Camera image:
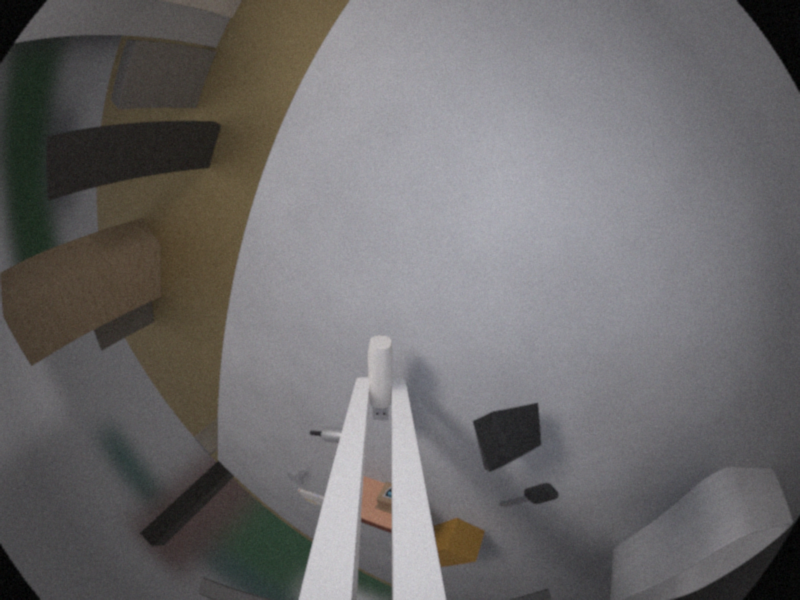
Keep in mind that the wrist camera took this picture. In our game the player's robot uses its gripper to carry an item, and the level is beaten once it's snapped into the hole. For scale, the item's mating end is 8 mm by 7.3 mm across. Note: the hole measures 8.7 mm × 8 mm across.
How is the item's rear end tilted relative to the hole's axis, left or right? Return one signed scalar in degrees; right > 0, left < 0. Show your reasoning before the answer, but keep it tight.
Leading end at (380, 415)
30 mm back along its center line: (380, 373)
If it were straight, that would be at (374, 369)
The difference has a component of 5.7 px right
At about 2.16 px/mm, that's 5.7 / 2.16 = 2.6 mm
Its rear end leans asin(2.6 / 30) = 5° that way, so its leading end points left
So: +5

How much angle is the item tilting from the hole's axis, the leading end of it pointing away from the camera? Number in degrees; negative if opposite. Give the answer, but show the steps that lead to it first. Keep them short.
If it were straight, the item would be seen about 46° from end-on
It's seen about 40° from end-on
Its rear end leans 46 - 40 = 6° closer to the camera, so its leading end points farther from the camera
So: +6

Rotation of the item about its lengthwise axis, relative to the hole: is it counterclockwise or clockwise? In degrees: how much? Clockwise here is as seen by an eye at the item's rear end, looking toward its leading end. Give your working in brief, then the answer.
Across its leading end, its midline runs from (373, 415) to (388, 415)
Matched to the hole, that would run from (373, 412) to (387, 417)
So it's rolled about 24° counterclockwise
So: Counterclockwise, 24°
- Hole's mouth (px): (392, 493)
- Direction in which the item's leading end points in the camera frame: [-0.02, 0.88, 0.47]
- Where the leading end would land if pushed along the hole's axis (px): (393, 493)
